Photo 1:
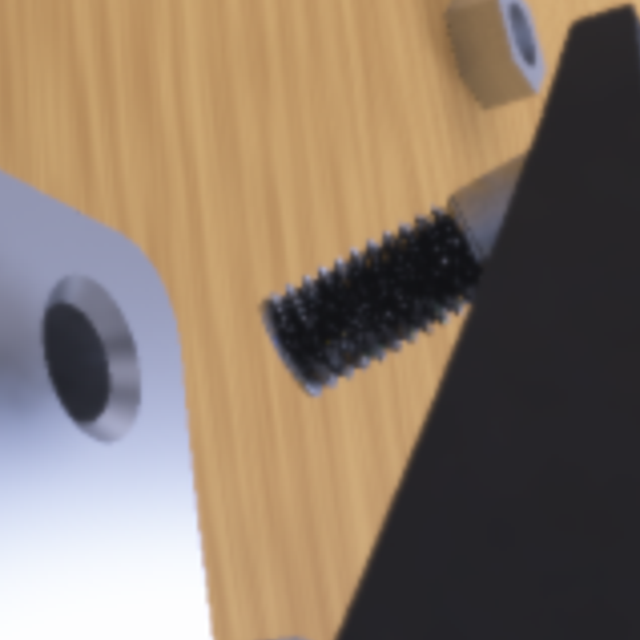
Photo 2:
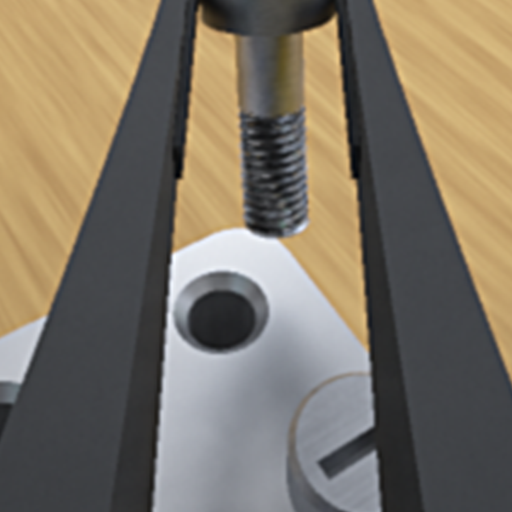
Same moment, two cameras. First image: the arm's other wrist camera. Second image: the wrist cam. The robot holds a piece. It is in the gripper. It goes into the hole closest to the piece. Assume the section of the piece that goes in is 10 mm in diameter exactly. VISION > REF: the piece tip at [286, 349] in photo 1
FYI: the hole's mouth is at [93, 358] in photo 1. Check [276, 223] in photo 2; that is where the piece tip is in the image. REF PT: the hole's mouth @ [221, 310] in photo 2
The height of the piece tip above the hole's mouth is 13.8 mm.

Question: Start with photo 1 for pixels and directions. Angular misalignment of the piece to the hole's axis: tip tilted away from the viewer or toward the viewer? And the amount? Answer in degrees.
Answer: 15° toward

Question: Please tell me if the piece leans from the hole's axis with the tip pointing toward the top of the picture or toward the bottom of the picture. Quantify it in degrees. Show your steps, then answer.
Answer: Tip at [286, 349]
20 mm back along its center line: [486, 238]
If it were straight, that would be at [497, 294]
The difference has a component of 57.7 px toward the top of the picture
At about 11.92 px/mm, that's 57.7 / 11.92 = 4.8 mm
Its back end leans asin(4.8 / 20) = 14° that way, so its tip points toward the bottom of the picture
Answer: 14° down

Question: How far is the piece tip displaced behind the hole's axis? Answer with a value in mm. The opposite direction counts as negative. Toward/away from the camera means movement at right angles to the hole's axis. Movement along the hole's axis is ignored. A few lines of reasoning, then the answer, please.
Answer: Photo 1: tip at [286, 349], hole at [93, 358]
Photo 2: tip at [276, 223], hole at [221, 310]
Let g be the gap along the axis, d the offset away from photo 1's camera, and s the offset downward in photo 1
s ≈ 3.4 mm
In photo 1 it looks 16.5 mm out along the axis: 0.84 g + 0.54 d - 0.01 s = 16.5
In photo 2 it looks 8.7 mm across the axis (right is positive): 0.67 d + 0.74 s = 8.7
Solving: g = 13.7 mm, d = 9.2 mm
Answer: 9.2
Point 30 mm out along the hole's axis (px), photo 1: [406, 274]
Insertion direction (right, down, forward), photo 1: [-0.94, 0.28, 0.19]
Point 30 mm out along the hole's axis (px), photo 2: [215, 172]
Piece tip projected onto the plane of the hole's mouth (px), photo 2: [275, 282]
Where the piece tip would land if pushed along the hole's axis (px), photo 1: [155, 382]
